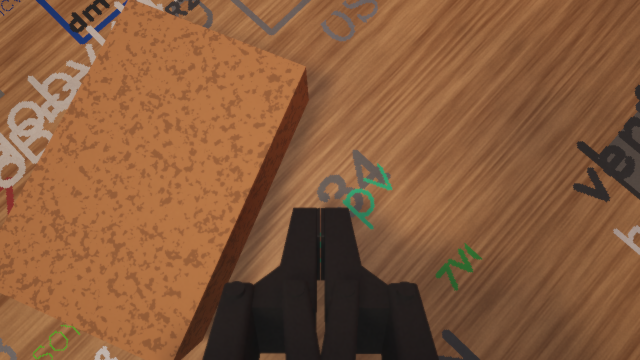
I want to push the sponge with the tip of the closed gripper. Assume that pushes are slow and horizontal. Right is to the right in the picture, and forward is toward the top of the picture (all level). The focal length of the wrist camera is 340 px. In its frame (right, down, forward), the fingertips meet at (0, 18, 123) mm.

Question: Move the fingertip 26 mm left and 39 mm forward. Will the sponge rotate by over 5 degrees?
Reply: Yes.

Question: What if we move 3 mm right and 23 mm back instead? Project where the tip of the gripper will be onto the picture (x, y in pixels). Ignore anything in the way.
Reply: (329, 297)

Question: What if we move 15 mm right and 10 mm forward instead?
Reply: (361, 202)
